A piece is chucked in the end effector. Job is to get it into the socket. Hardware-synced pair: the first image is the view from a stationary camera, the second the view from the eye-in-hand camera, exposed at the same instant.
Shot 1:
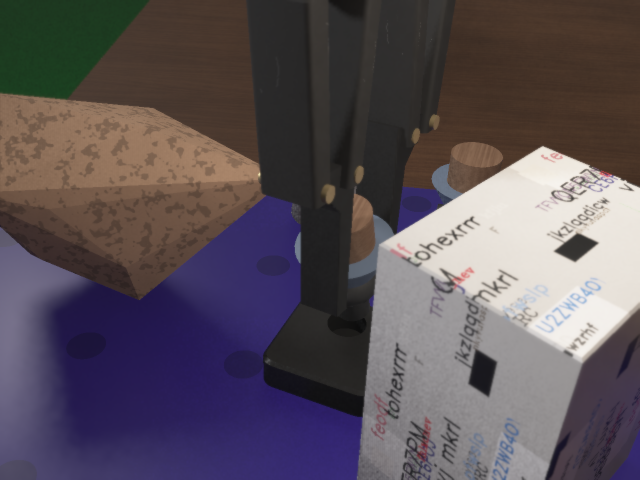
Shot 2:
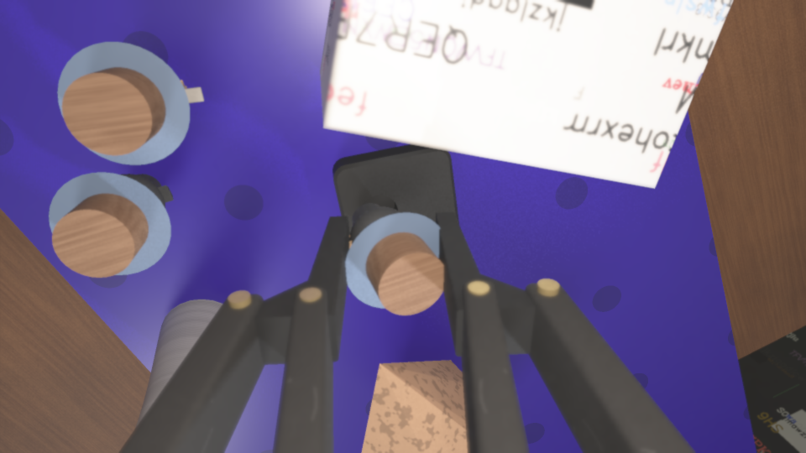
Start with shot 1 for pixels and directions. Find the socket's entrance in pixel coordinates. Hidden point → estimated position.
[347, 323]
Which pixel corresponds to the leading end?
[353, 308]
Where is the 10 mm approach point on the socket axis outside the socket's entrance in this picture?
[348, 300]
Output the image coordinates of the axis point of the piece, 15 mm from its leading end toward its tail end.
[348, 277]
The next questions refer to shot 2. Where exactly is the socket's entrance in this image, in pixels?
[379, 213]
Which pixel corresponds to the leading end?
[368, 218]
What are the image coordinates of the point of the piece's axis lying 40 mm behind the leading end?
[410, 281]
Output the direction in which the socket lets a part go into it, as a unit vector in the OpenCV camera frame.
[-0.16, -0.39, 0.91]
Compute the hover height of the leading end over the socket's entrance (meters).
0.0033 m
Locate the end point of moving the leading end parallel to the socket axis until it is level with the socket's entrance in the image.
[367, 214]
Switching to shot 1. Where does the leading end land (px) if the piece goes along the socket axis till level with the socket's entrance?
[352, 316]
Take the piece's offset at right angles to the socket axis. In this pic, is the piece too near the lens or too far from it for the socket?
Too far
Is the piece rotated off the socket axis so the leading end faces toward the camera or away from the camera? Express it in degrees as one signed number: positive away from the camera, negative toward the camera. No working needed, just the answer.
8
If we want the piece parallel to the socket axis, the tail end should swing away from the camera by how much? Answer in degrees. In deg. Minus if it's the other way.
8
